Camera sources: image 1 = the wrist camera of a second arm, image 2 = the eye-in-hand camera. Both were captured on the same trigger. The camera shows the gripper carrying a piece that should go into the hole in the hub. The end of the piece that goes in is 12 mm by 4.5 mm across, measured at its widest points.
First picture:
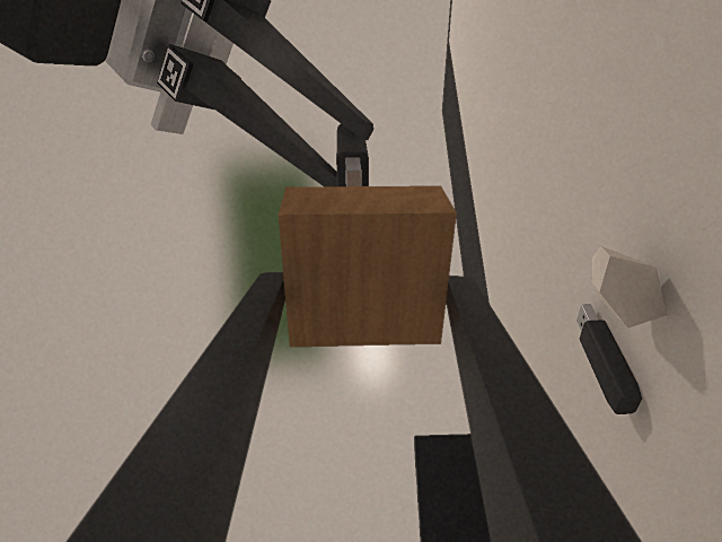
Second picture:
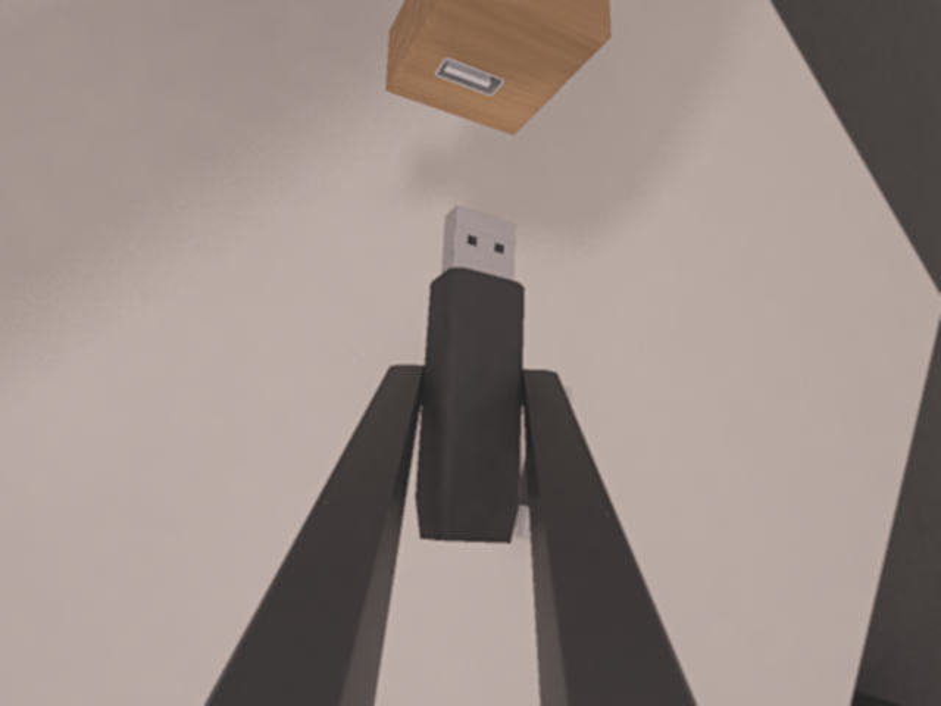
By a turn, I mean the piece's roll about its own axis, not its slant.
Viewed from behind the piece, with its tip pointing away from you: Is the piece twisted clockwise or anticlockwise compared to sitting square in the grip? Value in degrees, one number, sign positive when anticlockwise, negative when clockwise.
-29
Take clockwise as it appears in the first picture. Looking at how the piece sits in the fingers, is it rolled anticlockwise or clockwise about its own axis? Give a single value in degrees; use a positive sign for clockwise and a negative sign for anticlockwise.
-29
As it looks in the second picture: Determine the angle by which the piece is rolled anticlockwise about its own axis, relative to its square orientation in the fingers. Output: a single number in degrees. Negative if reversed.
-29
